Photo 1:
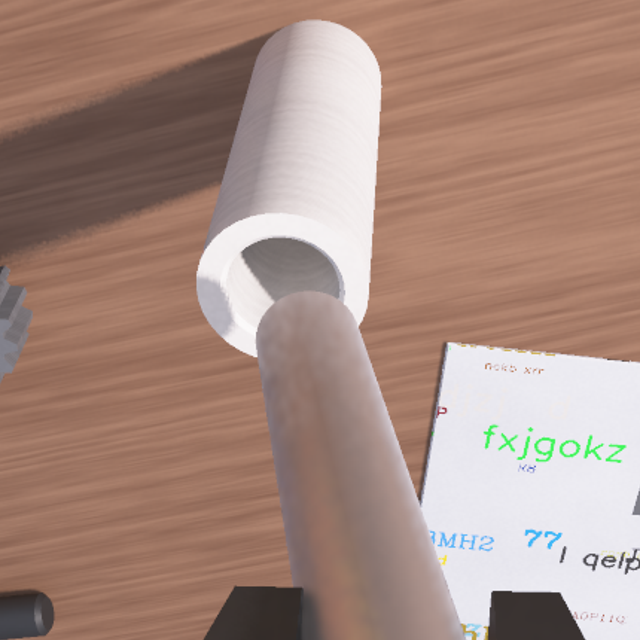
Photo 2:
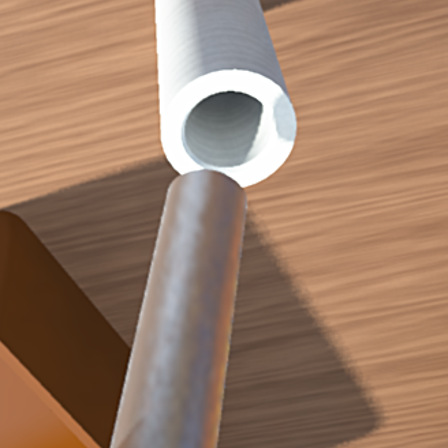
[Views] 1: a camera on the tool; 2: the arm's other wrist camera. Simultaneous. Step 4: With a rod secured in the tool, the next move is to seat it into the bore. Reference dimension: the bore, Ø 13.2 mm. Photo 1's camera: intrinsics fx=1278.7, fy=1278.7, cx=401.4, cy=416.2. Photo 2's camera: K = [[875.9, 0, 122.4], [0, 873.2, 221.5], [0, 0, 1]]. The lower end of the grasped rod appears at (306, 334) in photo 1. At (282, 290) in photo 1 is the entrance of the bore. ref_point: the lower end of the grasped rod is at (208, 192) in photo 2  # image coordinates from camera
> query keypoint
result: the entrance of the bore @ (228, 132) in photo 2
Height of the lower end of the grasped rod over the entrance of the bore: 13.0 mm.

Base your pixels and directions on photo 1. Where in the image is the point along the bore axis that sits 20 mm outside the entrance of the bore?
(265, 390)
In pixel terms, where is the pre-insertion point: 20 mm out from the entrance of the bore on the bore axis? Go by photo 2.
(241, 206)
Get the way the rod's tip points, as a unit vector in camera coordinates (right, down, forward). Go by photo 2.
[0.18, -0.69, 0.70]
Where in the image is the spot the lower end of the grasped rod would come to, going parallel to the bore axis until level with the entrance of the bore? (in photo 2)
(202, 146)
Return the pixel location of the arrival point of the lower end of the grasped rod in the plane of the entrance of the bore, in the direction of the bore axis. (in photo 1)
(314, 273)
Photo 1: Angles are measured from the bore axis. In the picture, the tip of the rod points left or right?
left
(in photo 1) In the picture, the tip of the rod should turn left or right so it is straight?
right
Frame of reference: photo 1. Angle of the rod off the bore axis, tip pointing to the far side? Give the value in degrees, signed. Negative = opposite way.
11
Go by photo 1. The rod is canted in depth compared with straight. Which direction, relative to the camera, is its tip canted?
Away from the camera
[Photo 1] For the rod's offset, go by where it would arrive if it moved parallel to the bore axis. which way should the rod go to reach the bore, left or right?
left
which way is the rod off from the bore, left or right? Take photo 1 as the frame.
right
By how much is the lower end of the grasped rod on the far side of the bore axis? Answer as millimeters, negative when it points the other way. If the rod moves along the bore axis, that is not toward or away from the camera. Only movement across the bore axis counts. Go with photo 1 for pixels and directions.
-3
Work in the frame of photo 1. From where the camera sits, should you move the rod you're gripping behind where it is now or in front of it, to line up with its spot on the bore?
Behind
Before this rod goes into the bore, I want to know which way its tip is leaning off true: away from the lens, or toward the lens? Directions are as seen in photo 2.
Toward the lens
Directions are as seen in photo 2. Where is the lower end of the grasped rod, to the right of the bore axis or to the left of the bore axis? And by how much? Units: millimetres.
Left, 4 mm
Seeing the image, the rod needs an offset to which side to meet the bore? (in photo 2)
The right
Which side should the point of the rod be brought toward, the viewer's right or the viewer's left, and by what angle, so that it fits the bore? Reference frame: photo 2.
The viewer's left, 11°
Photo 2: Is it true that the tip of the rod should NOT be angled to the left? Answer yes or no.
no
